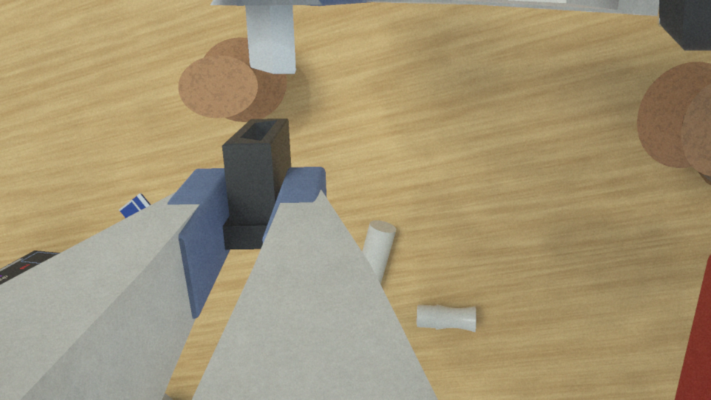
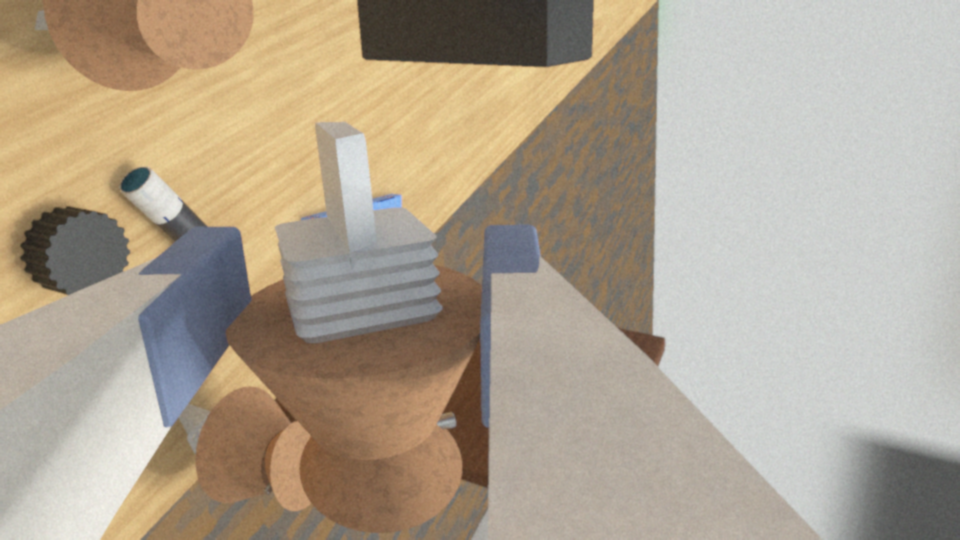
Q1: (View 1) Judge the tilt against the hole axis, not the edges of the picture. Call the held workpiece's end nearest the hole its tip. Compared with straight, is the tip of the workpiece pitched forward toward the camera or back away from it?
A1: The tip is pitched back away from the camera.
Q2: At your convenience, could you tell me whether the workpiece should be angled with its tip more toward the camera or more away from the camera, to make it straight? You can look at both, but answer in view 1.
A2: Toward
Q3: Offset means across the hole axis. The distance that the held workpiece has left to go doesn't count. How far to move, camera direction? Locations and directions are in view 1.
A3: 30 mm toward the camera.
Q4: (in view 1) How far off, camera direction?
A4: 30 mm too far from the camera.
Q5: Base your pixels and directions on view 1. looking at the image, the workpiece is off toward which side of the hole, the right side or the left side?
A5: the right side
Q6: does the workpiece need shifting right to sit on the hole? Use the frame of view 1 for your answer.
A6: no
